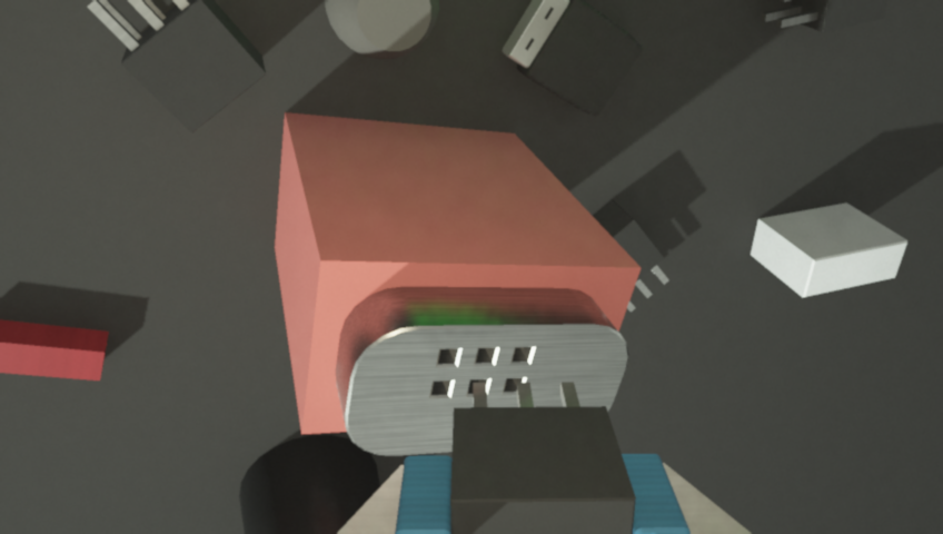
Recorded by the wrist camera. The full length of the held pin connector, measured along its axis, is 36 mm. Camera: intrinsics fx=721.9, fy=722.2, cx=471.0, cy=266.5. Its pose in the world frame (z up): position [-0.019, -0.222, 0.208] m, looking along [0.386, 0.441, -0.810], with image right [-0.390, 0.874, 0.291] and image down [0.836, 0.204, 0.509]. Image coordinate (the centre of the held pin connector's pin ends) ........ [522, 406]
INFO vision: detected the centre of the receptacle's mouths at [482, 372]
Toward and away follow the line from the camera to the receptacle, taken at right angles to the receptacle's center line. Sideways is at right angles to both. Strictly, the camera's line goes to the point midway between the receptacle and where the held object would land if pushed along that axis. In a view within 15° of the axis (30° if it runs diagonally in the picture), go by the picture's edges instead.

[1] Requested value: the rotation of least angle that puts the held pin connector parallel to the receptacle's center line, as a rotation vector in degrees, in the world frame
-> [-19, 3, 0]

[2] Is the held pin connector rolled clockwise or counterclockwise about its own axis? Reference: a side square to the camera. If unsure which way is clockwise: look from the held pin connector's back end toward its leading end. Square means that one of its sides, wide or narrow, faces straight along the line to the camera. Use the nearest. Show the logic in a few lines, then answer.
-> Across its leading end, its midline runs from [473, 407] to [572, 406]
Square to the camera, that would run from [473, 412] to [572, 400]
So it's rolled about 7° clockwise
So: Clockwise

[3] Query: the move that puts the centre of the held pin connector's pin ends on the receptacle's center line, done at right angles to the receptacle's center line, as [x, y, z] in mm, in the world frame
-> [4.3, -1.4, 0.0]

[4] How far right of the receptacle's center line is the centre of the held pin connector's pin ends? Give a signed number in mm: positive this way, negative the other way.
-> 4.0

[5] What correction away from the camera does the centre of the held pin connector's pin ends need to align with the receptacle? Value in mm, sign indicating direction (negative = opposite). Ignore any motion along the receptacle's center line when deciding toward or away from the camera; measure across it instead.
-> 2.0

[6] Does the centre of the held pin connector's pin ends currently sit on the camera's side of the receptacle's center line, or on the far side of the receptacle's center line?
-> Camera's side

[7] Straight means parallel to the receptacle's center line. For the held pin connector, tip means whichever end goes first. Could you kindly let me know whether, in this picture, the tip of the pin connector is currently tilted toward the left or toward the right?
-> The tip is tilted toward the right.

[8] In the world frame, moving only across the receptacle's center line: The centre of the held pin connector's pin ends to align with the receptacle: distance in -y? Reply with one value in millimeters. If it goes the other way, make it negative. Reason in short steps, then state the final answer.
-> Move right ≈ -4.0 mm, along [-0.71, 0.71, 0.00]
Move away from the camera ≈ 2.0 mm, along [0.71, 0.71, 0.00]
y: -4.0 × 0.71 + 2.0 × 0.71 = -1.4 mm
So: 1.4

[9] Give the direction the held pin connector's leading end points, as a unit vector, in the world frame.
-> [0.05, 0.33, -0.94]

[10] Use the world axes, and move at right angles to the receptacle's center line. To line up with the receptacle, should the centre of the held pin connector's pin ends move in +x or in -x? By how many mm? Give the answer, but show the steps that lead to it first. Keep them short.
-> Move right ≈ -4.0 mm, along [-0.71, 0.71, 0.00]
Move away from the camera ≈ 2.0 mm, along [0.71, 0.71, 0.00]
x: -4.0 × -0.71 + 2.0 × 0.71 = 4.3 mm
So: +x, 4.3 mm

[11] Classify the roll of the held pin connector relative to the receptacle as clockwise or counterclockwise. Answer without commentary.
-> Counterclockwise

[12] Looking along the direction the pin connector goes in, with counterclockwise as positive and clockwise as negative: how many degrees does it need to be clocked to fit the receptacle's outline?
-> -10°

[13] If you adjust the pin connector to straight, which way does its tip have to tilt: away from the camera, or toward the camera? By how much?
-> Toward the camera, 16 degrees

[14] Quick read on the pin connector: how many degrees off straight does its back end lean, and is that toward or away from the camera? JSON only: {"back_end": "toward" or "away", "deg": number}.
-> {"back_end": "toward", "deg": 16}

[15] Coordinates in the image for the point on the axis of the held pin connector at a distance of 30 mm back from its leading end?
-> [537, 518]

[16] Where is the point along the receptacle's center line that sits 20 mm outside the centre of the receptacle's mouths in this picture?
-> [515, 441]

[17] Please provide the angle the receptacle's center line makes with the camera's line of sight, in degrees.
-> 44 degrees

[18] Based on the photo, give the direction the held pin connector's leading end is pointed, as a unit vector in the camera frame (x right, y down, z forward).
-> [0.00, -0.37, 0.93]

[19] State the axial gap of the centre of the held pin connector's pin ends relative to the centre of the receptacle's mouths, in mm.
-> 15.1 mm

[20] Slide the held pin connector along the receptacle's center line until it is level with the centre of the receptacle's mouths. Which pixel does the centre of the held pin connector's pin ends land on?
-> [497, 357]
